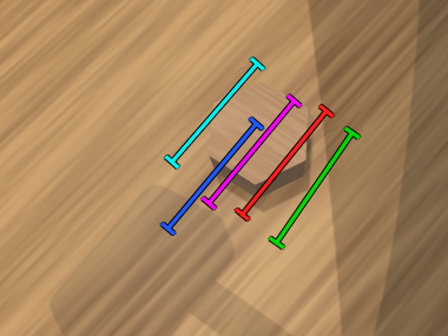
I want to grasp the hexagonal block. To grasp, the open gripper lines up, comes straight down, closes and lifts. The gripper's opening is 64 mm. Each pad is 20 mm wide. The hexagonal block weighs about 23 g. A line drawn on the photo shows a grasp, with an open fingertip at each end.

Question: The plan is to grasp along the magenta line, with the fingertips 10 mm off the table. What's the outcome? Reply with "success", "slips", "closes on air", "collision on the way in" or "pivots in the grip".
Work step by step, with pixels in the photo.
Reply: Open fingertips: (208, 203) and (294, 100)
Way in: clear.
The fingers overlap it by 14 mm from their tips.
Width at the pads: 42 mm
Once gripped, the pads press on it head-on.
Weight: about 23 g
Center of mass: (259, 141), 0 mm horizontally from the middle of where it's gripped
The pads can hold that.
Answer: success
